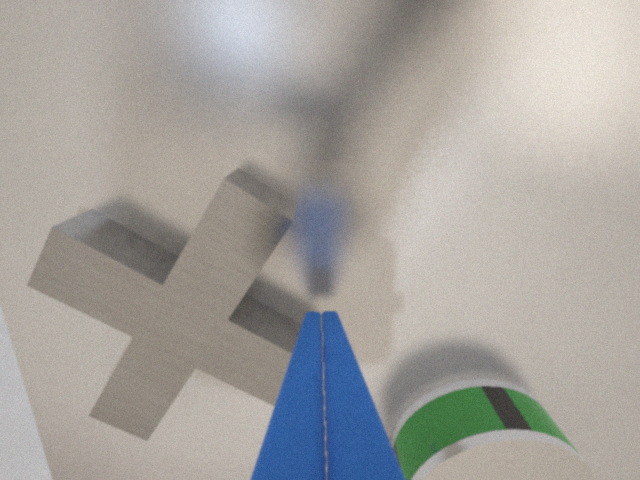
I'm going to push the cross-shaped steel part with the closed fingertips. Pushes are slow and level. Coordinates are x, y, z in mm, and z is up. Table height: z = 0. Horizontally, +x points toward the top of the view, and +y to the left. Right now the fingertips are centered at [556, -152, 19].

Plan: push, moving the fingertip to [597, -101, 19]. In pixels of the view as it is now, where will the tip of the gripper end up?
[180, 231]

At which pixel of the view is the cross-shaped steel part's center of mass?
[190, 312]

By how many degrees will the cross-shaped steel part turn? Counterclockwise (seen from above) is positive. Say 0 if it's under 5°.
34

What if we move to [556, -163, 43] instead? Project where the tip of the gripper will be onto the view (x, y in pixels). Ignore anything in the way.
[355, 368]

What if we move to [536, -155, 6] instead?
[327, 347]
